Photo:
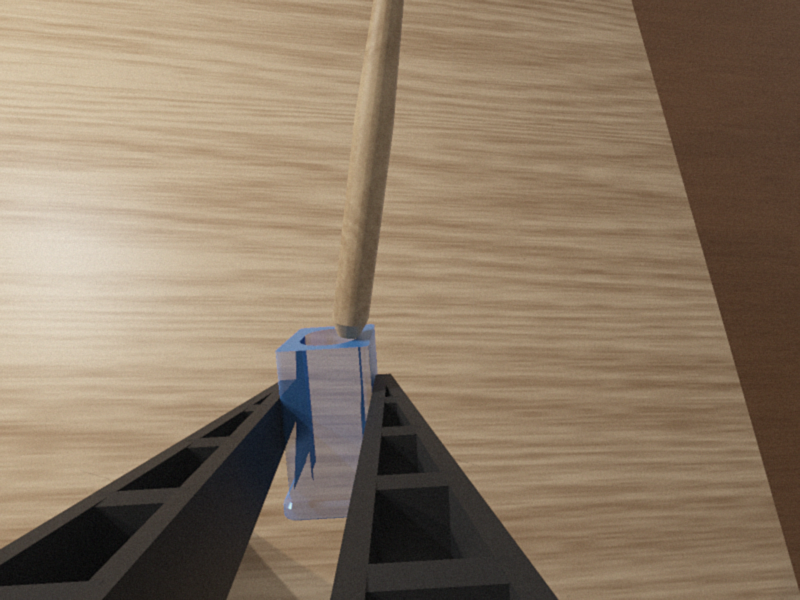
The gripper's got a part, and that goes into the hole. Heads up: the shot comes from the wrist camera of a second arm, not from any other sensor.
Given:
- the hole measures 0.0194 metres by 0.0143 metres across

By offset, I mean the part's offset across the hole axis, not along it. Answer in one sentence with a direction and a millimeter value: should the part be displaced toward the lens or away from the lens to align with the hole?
It should be displaced 3.6 mm away from the lens.
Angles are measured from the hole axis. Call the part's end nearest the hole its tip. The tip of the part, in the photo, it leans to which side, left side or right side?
left
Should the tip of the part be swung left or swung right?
It should be swung right.
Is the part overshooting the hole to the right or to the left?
right
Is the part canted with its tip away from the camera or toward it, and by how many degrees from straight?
Tip away from the camera, 7°
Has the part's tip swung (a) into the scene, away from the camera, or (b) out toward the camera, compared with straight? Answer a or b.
a
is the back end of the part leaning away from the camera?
no
